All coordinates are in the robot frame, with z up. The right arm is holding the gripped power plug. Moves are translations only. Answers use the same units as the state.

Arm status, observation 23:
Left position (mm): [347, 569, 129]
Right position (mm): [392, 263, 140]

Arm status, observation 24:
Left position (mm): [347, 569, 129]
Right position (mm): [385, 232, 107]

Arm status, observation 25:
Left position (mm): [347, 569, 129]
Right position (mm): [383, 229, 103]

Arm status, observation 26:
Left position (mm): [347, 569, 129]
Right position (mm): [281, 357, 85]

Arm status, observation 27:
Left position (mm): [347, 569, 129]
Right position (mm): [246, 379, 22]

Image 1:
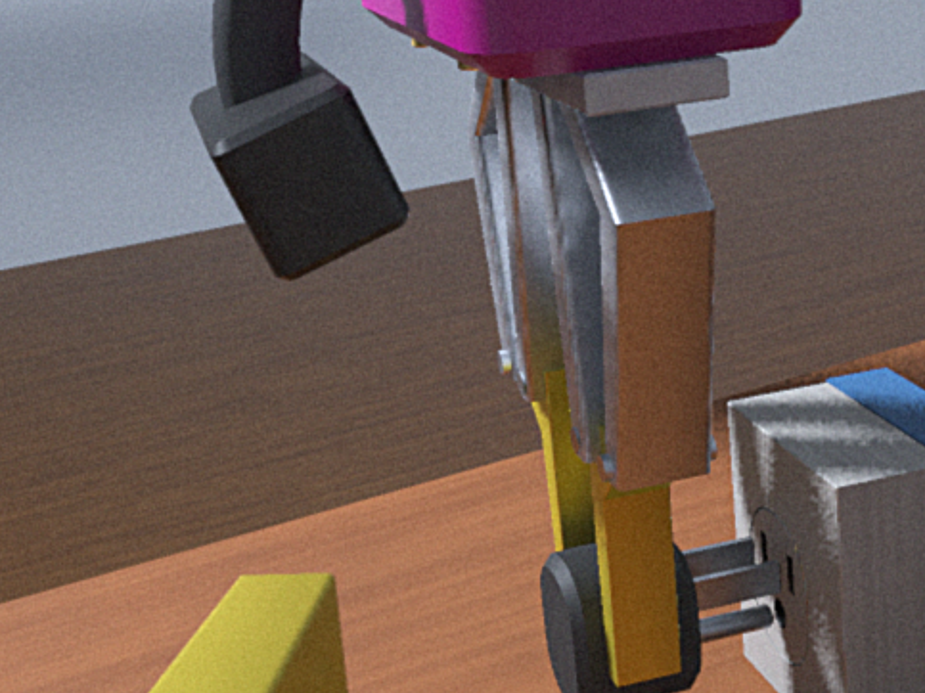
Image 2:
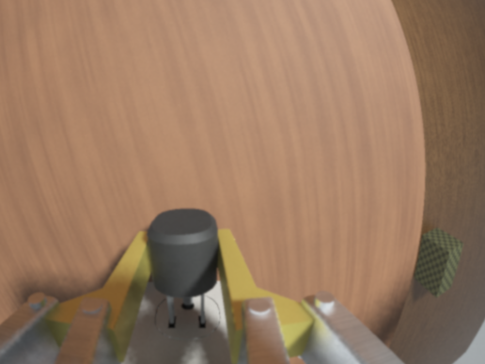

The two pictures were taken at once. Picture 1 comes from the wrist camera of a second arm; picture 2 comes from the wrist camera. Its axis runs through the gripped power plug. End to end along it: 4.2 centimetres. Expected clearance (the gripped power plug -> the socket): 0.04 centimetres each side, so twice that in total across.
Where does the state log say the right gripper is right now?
[246, 379, 22]
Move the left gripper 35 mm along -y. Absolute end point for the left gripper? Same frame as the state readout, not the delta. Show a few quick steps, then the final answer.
Now at [347, 569, 129]
Move by [0, -35, 0]
x: 347 + 0 = 347
y: 569 - 35 = 534
z: 129 + 0 = 129
So: [347, 534, 129]
